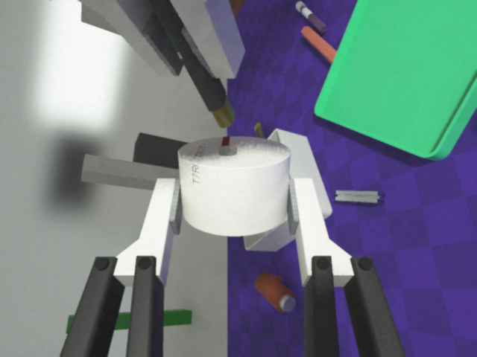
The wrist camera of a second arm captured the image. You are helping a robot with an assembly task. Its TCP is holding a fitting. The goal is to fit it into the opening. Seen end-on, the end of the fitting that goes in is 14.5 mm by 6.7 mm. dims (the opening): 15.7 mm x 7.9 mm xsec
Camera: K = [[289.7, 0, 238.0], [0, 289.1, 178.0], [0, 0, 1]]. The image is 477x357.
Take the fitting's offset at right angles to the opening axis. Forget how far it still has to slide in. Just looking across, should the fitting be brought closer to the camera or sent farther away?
closer

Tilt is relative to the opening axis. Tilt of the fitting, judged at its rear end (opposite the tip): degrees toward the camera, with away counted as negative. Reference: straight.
14°

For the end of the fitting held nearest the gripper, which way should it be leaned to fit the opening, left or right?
right

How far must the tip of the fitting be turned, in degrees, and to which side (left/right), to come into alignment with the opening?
25 degrees, left

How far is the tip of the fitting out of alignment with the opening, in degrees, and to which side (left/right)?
25 degrees, right

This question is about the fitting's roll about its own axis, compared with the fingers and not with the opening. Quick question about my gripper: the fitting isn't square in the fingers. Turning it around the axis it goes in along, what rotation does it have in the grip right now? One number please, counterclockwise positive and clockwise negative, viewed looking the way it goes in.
25°
